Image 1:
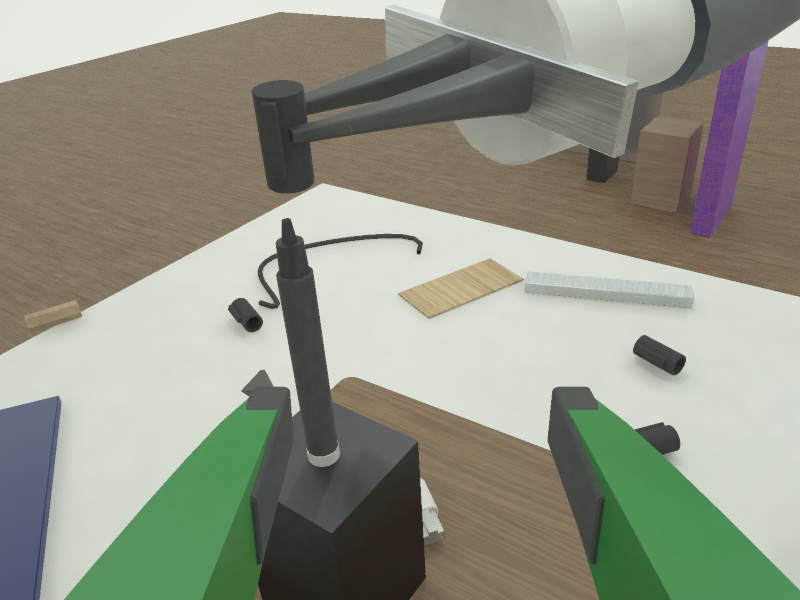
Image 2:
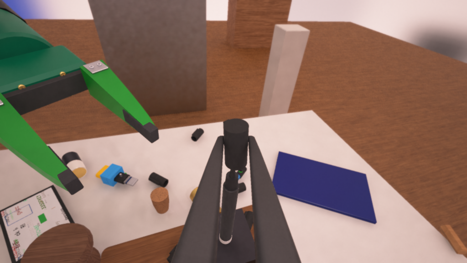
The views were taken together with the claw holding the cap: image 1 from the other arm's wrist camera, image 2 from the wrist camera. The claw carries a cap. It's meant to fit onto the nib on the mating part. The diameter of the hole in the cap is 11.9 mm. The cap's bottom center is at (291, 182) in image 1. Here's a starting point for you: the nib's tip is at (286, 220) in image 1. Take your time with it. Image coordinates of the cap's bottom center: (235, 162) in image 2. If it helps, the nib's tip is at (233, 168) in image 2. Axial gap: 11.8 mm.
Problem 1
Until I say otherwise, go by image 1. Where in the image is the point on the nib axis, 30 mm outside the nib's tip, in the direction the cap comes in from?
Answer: (272, 133)

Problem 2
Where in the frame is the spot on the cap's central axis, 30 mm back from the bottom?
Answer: (278, 94)

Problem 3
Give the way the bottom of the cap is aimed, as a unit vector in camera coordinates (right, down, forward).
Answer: [0.03, 0.80, 0.60]

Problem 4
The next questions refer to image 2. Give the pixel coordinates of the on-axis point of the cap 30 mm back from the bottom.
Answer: (236, 127)

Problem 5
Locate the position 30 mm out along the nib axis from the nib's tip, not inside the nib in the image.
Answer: (236, 138)

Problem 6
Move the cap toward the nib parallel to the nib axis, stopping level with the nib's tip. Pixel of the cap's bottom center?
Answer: (234, 173)

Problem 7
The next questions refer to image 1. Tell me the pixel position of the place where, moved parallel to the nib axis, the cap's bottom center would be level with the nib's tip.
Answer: (295, 215)

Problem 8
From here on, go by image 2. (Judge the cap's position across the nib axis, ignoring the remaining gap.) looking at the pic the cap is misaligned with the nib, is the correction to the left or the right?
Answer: to the left

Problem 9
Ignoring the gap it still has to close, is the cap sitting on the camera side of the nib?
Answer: Yes

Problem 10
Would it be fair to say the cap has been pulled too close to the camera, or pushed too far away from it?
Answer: pulled

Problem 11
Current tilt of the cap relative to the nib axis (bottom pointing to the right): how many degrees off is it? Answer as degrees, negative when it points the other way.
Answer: +5

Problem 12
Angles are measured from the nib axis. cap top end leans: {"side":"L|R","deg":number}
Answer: {"side":"L","deg":5}

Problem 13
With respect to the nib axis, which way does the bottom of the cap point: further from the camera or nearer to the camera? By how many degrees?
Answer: nearer, 1 deg
